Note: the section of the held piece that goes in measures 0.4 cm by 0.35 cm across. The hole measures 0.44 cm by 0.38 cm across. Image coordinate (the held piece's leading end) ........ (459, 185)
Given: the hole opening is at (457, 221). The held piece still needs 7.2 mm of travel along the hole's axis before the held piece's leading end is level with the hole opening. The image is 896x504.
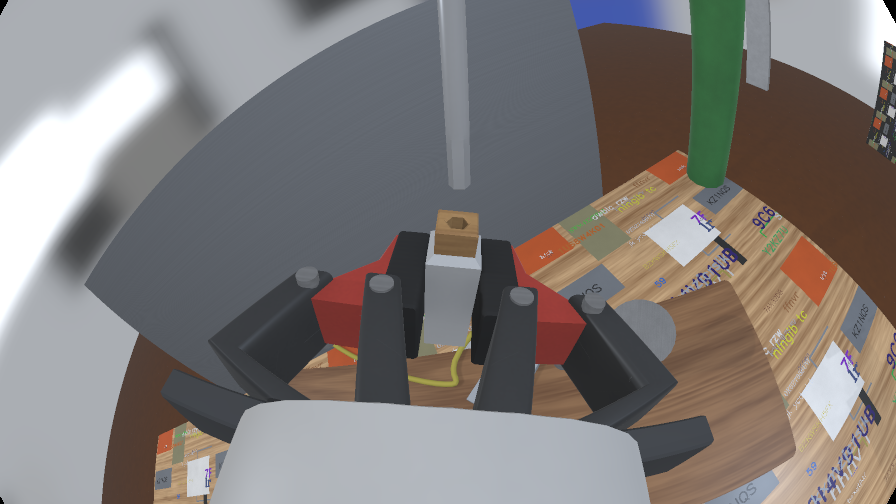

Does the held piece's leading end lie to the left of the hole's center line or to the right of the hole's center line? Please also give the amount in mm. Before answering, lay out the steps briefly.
Leading end at (459, 185), hole at (457, 221)
Gap along the axis ≈ 7.2 mm
Pushed straight in, it lands at (456, 216)
Its miss has a component of 2.0 px to the left
Scale that way ≈ 5.05 px/mm
Offset = 2.0 / 5.05 = 0.4 mm
Answer: 0.4 mm left
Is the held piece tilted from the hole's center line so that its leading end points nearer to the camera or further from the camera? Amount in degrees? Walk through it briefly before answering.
If it were straight, the held piece would be seen about 59° from end-on
It's seen about 59° from end-on
Its back end leans 59 - 59 = 0°
Answer: 0°
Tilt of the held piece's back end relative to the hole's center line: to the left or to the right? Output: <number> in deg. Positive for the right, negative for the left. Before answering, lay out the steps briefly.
Leading end at (459, 185)
20 mm back along its center line: (455, 79)
If it were straight, that would be at (470, 79)
The difference has a component of 15.2 px to the left
At about 6.43 px/mm, that's 15.2 / 6.43 = 2.4 mm
Its back end leans asin(2.4 / 20) = 7° that way, so its leading end points to the right
Answer: -7
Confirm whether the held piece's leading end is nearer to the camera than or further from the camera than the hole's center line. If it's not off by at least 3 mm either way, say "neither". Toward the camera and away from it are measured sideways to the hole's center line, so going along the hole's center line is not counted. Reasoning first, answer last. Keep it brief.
Leading end at (459, 185), hole at (457, 221)
Gap along the axis ≈ 7.2 mm
Pushed straight in, it lands at (456, 216)
Its miss has a component of 4.8 px further from the camera
Scale that way ≈ 3.06 px/mm
Offset = 4.8 / 3.06 = 1.6 mm
Answer: neither
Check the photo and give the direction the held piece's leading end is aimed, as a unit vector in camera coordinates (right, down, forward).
[0.06, 0.72, 0.69]
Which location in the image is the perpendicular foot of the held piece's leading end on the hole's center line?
(461, 190)
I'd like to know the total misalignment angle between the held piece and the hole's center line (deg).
7
